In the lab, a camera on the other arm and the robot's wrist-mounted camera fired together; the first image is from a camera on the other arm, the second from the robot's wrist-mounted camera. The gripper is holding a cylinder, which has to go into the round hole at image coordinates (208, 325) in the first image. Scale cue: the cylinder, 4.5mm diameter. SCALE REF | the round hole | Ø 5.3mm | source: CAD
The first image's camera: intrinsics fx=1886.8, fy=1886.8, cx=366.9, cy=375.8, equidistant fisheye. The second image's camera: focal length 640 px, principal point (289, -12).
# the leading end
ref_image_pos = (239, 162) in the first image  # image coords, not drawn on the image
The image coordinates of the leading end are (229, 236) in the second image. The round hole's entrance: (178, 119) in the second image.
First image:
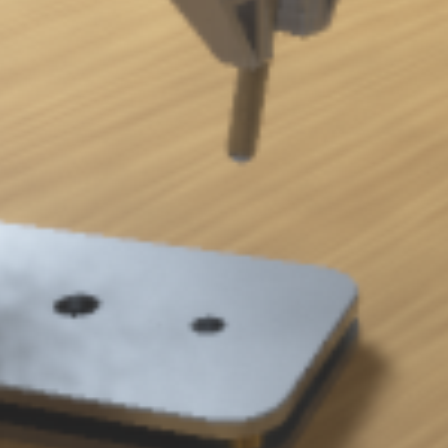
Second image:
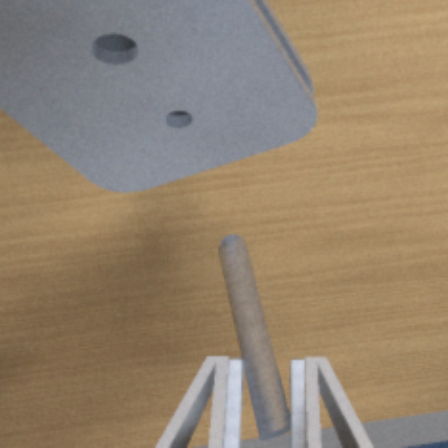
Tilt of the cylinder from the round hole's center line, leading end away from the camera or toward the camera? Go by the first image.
Toward

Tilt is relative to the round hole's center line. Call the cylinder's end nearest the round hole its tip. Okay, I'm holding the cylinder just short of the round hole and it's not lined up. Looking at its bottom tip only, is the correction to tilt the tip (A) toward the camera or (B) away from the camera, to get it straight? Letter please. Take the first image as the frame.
B

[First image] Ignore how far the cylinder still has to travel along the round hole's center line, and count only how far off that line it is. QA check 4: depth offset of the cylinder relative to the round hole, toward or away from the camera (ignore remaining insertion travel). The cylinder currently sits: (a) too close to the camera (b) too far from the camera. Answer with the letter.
b

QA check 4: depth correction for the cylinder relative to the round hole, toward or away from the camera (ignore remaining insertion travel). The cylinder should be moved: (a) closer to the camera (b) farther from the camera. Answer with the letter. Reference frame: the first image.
a
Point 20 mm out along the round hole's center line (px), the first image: (202, 202)
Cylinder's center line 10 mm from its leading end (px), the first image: (249, 97)
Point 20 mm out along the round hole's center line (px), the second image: (176, 221)
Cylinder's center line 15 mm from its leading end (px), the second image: (253, 336)
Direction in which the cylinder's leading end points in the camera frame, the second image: [-0.29, -0.70, 0.65]
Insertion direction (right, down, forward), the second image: [-0.11, -0.67, 0.73]
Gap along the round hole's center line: 23 mm
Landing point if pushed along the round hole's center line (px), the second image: (223, 114)
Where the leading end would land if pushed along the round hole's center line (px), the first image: (244, 303)
